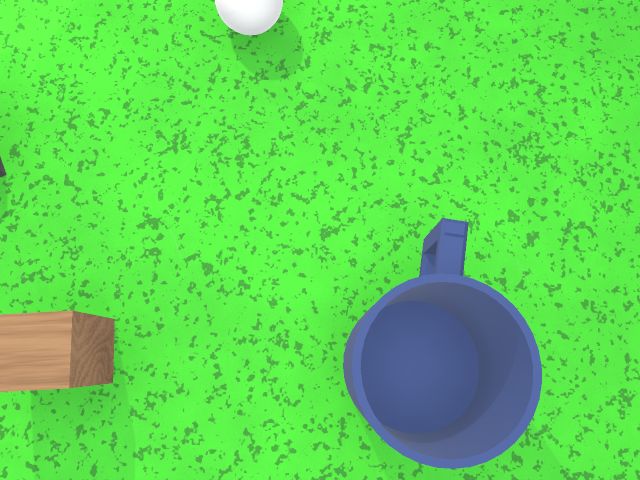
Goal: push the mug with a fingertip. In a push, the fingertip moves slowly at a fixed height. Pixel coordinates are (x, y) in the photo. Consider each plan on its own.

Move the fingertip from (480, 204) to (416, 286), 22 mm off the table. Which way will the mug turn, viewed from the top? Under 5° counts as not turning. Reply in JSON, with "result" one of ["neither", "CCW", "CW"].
{"result": "CCW"}

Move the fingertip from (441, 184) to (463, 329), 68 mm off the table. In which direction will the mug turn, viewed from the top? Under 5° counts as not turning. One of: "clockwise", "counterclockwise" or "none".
clockwise

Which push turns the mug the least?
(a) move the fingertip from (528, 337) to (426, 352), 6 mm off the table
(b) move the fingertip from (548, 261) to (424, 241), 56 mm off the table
(a)

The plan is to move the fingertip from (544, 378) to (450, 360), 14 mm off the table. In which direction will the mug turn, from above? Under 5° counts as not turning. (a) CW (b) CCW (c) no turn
c
